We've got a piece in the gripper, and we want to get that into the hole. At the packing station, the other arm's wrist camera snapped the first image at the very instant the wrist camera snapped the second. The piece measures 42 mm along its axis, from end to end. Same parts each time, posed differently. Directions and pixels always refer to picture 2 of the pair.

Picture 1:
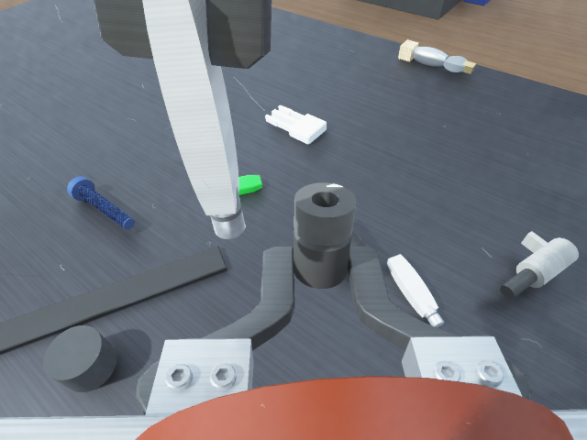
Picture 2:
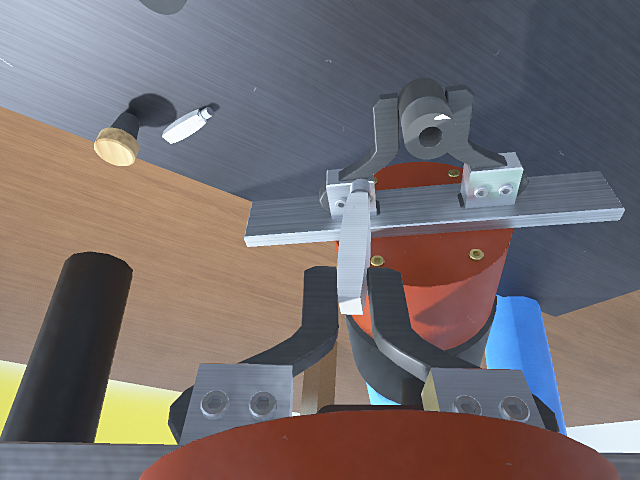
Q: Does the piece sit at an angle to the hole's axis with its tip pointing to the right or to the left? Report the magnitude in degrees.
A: 5.1° right
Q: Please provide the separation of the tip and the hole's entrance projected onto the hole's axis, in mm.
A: 2

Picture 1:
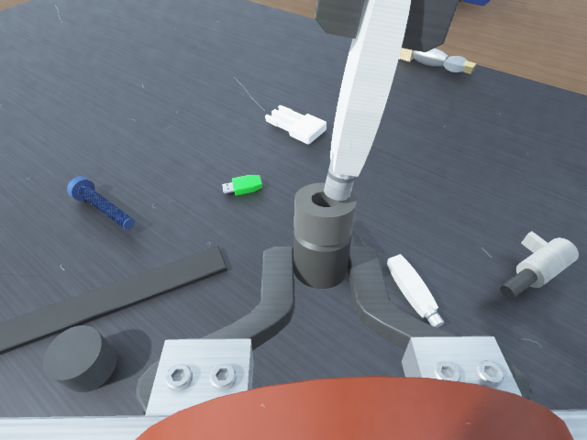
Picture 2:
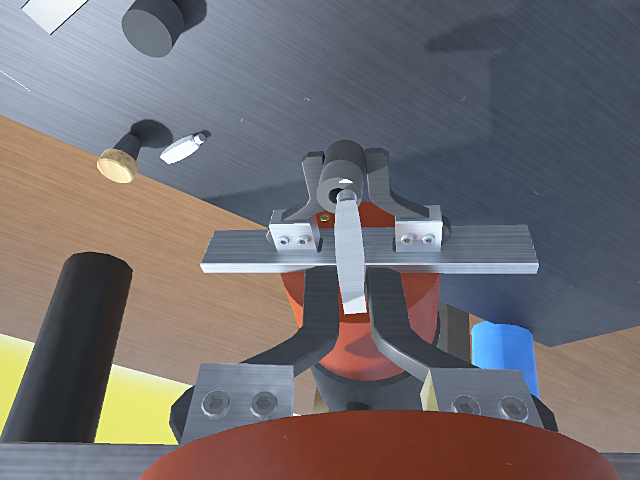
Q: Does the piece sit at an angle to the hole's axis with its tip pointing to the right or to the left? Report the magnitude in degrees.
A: 7.6° left
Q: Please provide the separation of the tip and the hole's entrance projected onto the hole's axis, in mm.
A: 1

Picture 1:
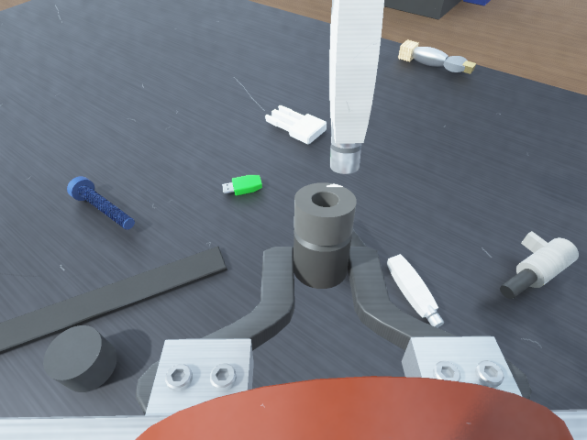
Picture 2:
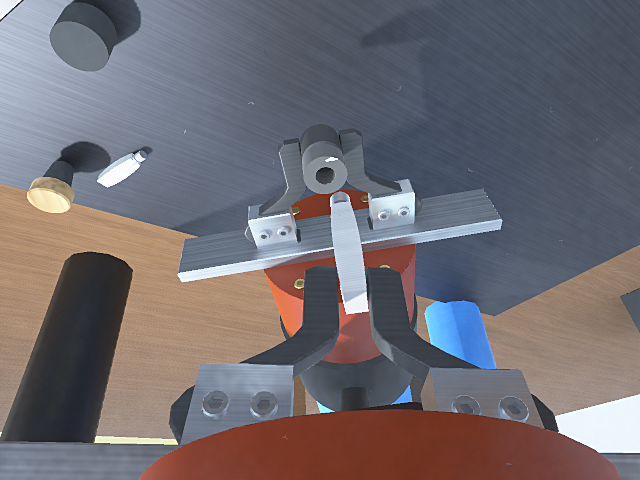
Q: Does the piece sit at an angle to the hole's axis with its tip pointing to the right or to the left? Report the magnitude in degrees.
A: 1.4° right
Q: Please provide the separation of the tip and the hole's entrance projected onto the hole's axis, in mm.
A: 10

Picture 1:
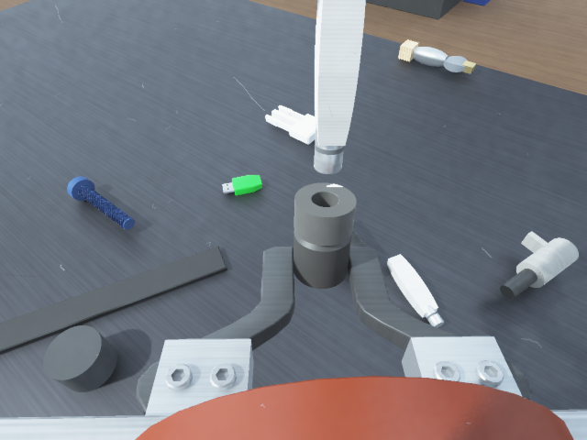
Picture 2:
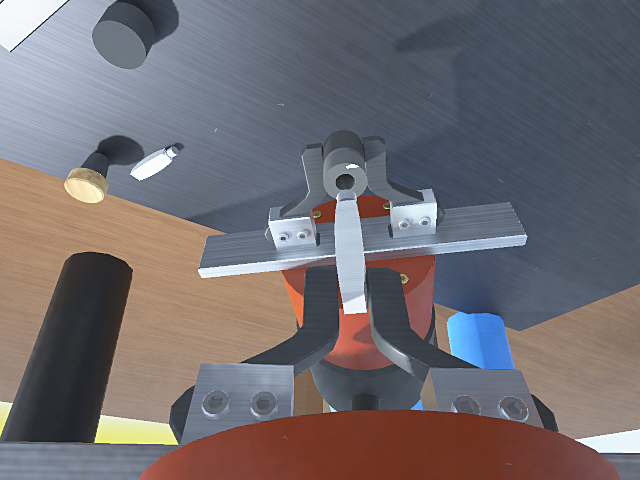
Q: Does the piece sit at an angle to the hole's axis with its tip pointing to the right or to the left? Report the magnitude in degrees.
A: 0.0°
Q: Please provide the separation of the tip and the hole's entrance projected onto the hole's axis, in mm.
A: 8
